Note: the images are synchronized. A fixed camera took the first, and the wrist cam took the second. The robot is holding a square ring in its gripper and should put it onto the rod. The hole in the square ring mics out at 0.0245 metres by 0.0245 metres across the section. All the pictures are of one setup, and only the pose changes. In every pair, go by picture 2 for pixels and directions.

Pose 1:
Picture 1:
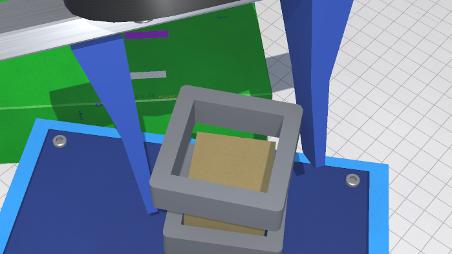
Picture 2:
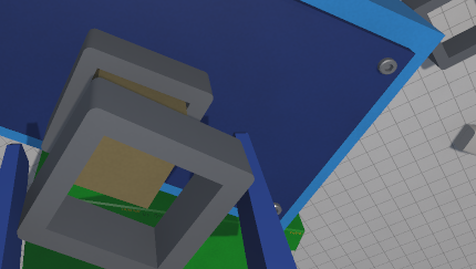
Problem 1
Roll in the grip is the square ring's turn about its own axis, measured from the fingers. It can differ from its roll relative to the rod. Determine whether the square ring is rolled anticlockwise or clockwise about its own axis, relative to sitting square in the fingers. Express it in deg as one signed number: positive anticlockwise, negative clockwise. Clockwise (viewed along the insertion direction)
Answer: -30
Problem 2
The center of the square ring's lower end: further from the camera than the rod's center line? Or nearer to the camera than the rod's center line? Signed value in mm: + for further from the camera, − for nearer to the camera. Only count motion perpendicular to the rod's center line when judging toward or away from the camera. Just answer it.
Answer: -4.2
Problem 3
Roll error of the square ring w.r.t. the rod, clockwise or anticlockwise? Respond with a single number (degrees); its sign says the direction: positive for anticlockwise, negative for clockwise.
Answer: -5
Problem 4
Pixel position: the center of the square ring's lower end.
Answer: [131, 169]

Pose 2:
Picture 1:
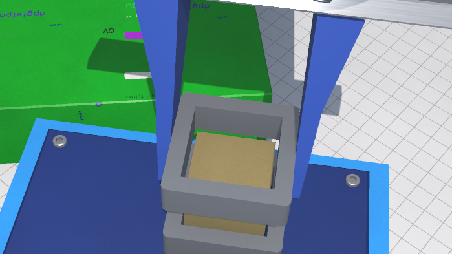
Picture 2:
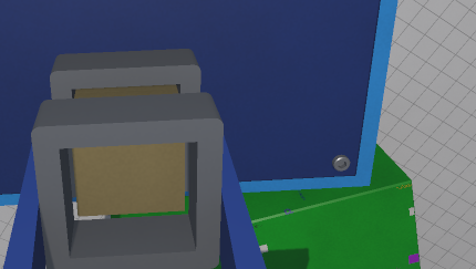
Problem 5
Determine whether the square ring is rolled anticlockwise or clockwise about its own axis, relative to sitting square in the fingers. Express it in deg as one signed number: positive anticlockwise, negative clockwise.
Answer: 0
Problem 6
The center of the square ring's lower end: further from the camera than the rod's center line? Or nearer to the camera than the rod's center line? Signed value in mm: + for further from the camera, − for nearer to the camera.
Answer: 0.0
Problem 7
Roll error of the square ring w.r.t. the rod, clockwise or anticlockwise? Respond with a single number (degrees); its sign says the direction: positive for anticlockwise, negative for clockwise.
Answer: 0
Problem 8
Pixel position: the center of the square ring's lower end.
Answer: [129, 168]

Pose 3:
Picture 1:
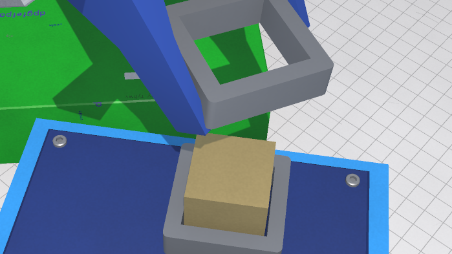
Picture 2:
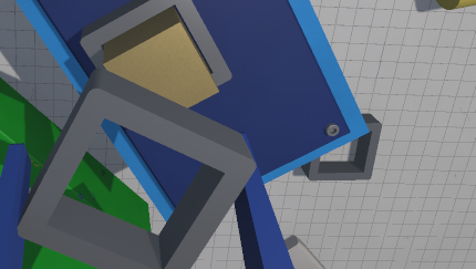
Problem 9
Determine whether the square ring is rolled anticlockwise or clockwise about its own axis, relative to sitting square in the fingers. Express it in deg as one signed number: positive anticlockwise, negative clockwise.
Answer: -29
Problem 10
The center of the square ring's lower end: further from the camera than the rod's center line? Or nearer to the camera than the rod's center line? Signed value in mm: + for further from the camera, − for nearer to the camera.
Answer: 4.6
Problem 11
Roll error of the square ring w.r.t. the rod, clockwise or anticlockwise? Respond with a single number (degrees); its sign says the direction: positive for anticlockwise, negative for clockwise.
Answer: 33
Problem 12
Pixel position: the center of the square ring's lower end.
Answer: [133, 167]

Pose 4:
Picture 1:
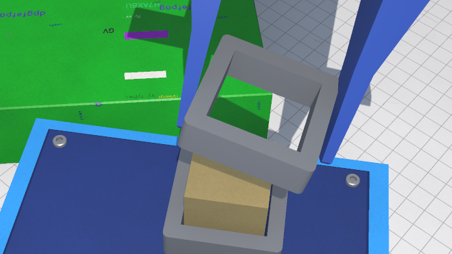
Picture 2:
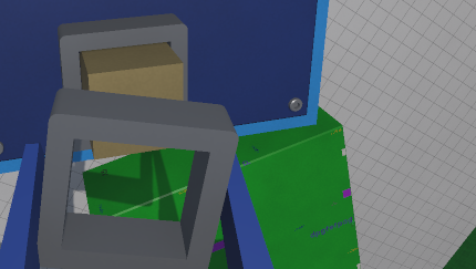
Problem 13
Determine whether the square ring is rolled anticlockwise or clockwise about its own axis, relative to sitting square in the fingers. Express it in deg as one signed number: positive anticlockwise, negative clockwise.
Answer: -10
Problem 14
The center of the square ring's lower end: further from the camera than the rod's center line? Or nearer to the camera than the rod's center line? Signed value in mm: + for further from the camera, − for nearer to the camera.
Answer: 1.1
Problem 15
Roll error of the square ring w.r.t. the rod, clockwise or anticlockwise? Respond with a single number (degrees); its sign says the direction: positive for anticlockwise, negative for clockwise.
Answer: -10
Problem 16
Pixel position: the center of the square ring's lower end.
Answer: [131, 168]

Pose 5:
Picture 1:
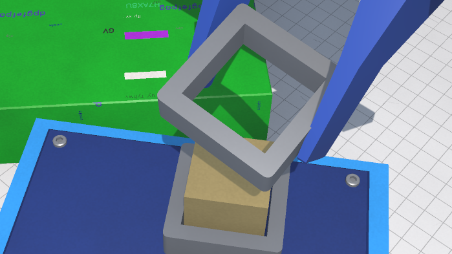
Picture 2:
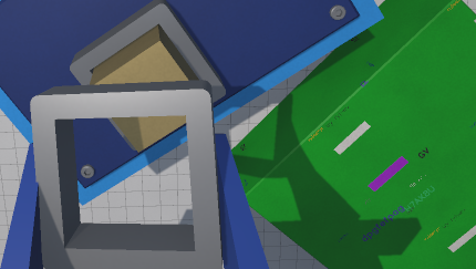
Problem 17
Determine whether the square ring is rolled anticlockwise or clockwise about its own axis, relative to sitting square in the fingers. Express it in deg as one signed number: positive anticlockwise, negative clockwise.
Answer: 2
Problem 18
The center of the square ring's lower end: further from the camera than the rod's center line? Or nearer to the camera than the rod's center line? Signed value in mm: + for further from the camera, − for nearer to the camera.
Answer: 1.9
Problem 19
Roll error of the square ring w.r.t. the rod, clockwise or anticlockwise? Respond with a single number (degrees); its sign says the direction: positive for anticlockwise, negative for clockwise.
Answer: -30
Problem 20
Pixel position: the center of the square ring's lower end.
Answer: [133, 164]
